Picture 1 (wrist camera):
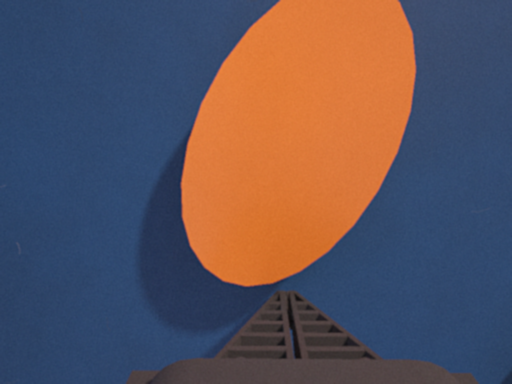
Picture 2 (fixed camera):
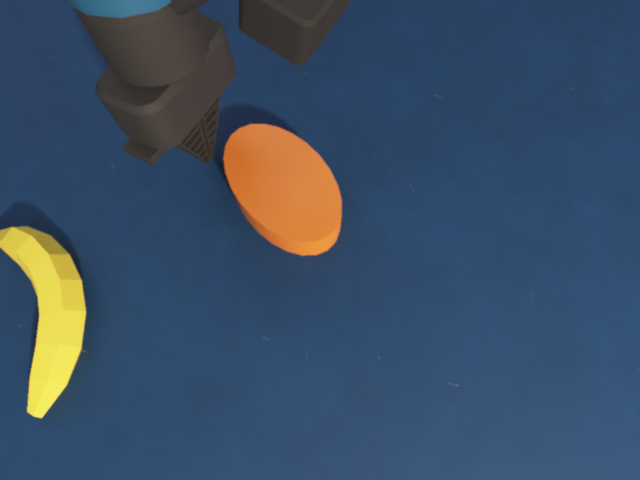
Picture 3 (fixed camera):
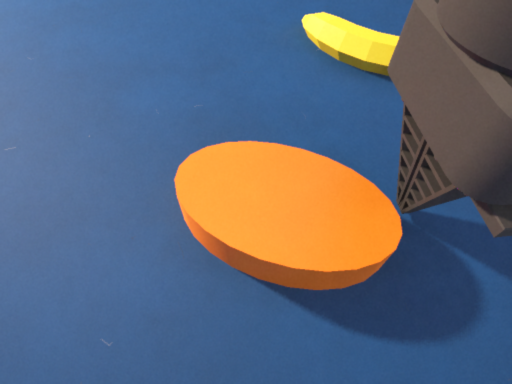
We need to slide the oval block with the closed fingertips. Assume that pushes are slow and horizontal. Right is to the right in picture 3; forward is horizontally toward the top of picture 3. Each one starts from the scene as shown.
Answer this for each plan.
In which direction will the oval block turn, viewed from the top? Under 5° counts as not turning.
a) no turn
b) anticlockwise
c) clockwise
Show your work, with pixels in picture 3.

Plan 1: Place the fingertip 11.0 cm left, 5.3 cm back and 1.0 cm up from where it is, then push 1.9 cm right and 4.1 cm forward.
Center of mass: (281, 210)
Path: (201, 291) to (244, 214)
Looking along the push, its line passes 1.7 cm left of the center of mass.
Pushing on the left turns it clockwise.
Answer: c

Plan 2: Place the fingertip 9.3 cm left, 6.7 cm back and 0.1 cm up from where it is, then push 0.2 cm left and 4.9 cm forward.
Center of mass: (281, 210)
Path: (236, 328) to (235, 232)
Looking along the push, its line passes 2.5 cm left of the center of mass.
Pushing on the left turns it clockwise.
Answer: c

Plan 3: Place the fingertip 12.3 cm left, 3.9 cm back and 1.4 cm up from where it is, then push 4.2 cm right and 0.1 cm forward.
Center of mass: (281, 210)
Path: (173, 259) to (263, 258)
Looking along the push, its line passes 3.0 cm right of the center of mass.
Pushing on the right turns it counterclockwise.
Answer: b

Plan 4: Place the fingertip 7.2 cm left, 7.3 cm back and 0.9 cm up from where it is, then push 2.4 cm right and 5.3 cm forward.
Center of mass: (281, 210)
Path: (286, 339) to (328, 228)
Looking along the push, its line passes 2.6 cm right of the center of mass.
Pushing on the right turns it counterclockwise.
Answer: b

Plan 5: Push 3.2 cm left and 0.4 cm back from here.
Center of mass: (281, 210)
Path: (402, 206) to (348, 212)
The line of the push goes through the center of mass.
That leaves almost no lever to turn it.
Answer: a

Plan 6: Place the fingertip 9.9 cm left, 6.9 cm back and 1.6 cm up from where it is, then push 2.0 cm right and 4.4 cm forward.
Center of mass: (281, 210)
Path: (221, 327) to (268, 231)
The line of the push goes through the center of mass.
That leaves almost no lever to turn it.
Answer: a
